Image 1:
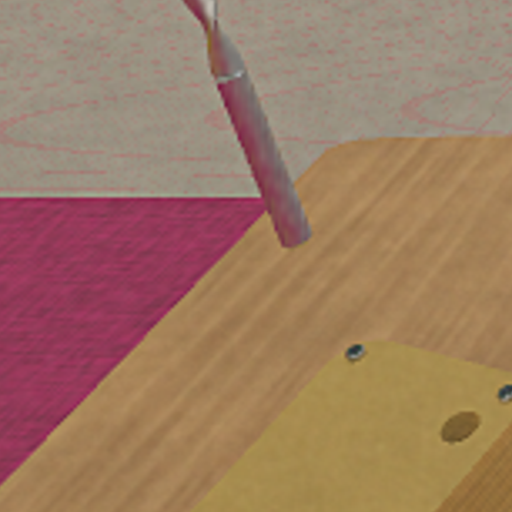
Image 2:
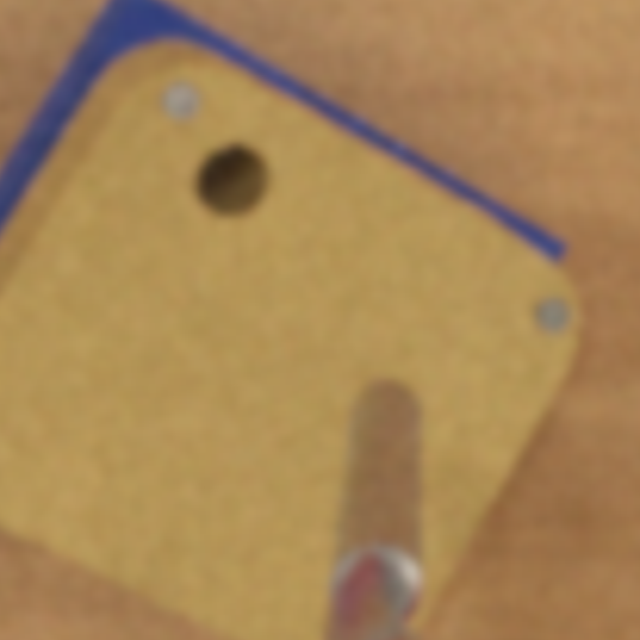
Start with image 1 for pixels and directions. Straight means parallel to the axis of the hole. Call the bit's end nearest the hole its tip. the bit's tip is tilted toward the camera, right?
yes

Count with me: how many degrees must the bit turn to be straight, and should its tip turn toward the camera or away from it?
14 degrees, away from the camera.

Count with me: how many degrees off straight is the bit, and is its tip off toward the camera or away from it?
14 degrees, toward the camera.

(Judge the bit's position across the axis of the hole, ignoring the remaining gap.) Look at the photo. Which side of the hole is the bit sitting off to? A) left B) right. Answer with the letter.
A

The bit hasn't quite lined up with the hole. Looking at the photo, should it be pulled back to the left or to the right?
It should be pulled back to the right.

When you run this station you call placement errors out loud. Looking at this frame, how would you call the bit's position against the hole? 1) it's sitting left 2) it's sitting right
1

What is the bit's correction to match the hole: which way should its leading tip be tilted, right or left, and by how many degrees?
Right, 6 degrees

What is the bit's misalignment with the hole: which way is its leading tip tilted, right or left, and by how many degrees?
Left, 6 degrees

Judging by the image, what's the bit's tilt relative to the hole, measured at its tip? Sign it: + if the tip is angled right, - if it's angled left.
-6°
